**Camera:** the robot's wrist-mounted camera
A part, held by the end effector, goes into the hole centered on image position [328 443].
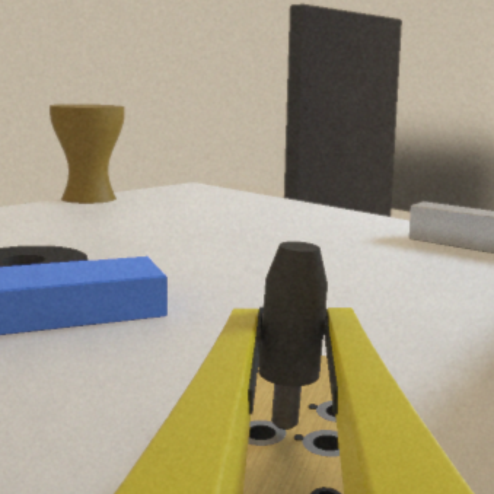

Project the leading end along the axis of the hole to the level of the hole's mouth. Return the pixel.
(284, 432)
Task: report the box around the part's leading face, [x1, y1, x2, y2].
[275, 420, 294, 429]
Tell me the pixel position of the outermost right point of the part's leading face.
(294, 425)
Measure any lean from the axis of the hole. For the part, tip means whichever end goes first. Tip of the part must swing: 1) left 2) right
2
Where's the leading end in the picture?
(284, 425)
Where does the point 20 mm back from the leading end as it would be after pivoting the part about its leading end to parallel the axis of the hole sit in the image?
(287, 329)
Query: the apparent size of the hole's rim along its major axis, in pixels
32
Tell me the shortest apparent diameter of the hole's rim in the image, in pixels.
16
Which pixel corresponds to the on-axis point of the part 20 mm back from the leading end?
(292, 329)
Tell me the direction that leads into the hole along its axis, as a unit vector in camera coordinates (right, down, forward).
[-0.03, 0.99, 0.17]
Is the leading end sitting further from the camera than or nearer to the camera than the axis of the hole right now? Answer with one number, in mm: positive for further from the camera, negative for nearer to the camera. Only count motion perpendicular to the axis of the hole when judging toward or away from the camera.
3.1
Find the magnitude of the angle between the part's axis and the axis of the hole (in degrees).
3
